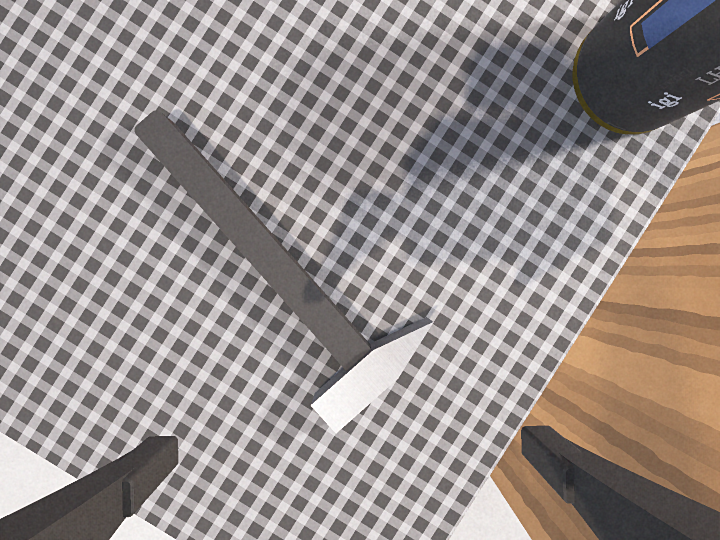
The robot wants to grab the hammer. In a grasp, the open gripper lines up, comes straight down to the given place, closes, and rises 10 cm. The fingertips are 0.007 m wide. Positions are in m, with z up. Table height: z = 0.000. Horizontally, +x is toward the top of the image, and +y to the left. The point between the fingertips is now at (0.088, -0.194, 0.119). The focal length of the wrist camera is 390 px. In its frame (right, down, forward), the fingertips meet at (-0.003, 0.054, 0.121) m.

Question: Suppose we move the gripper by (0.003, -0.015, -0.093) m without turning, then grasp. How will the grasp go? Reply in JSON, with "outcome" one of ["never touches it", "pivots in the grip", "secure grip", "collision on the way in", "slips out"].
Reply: {"outcome": "never touches it"}

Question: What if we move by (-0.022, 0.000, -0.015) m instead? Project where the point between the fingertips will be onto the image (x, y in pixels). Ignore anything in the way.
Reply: (351, 488)

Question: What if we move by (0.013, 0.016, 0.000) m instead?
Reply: (300, 403)
